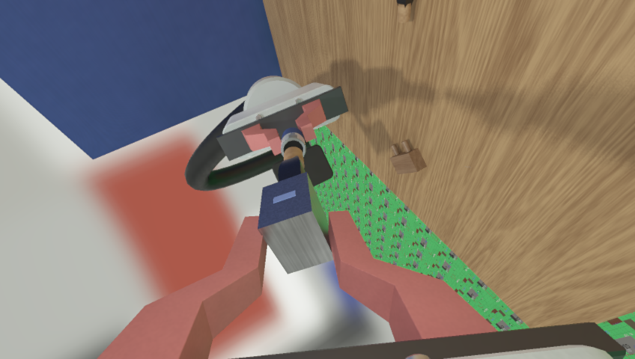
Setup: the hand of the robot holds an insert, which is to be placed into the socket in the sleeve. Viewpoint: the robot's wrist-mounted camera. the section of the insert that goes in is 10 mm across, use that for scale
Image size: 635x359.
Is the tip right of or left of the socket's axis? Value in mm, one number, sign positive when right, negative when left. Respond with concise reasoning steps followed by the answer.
Tip at (293, 153), socket at (293, 149)
Gap along the axis ≈ 12.1 mm
Pushed straight in, it lands at (293, 146)
Its miss has a component of 0.3 px left
Scale that way ≈ 1.77 px/mm
Offset = 0.3 / 1.77 = 0.2 mm
=> -0.2

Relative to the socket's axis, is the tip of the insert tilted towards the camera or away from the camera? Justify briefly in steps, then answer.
If it were straight, the insert would be seen about 19° from end-on
It's seen about 27° from end-on
Its tail end leans 27 - 19 = 8° away from the camera, so its tip points towards the camera
=> Towards

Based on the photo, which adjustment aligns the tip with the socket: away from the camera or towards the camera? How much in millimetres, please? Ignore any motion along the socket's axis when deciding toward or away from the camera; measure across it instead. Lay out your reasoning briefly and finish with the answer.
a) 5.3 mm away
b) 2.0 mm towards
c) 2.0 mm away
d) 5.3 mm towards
Tip at (293, 153), socket at (293, 149)
Gap along the axis ≈ 12.1 mm
Pushed straight in, it lands at (293, 146)
Its miss has a component of 3.3 px towards the camera
Scale that way ≈ 1.68 px/mm
Offset = 3.3 / 1.68 = 2.0 mm
=> c
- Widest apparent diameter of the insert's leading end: 15 px
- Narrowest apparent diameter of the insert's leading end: 14 px
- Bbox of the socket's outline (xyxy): [283, 140, 303, 159]
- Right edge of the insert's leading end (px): (300, 153)
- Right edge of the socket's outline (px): (303, 149)
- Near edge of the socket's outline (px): (293, 140)
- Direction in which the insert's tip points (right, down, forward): [-0.10, -0.54, 0.83]
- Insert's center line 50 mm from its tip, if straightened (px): (295, 200)
